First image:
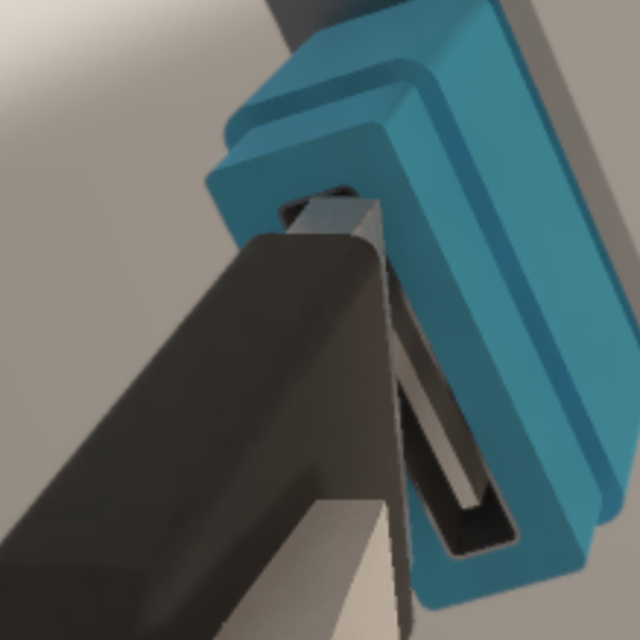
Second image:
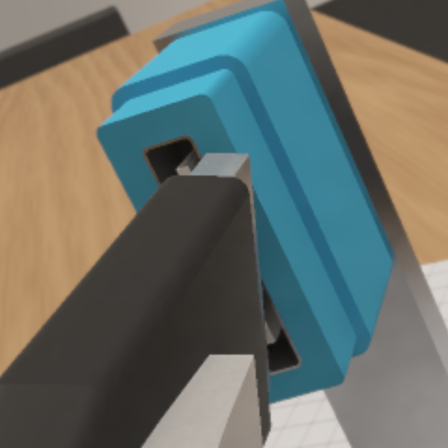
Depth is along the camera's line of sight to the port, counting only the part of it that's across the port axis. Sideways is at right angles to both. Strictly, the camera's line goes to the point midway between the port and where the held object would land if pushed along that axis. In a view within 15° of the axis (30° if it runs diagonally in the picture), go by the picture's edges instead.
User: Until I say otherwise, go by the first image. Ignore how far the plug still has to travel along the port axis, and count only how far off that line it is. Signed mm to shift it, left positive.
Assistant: -3 mm
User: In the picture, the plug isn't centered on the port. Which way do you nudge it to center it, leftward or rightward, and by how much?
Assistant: Rightward, 3 mm
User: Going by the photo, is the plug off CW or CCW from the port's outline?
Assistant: It's off 19° CW.
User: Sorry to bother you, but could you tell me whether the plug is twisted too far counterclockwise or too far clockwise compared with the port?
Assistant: Clockwise
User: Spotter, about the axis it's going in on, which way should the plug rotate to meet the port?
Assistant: Counterclockwise
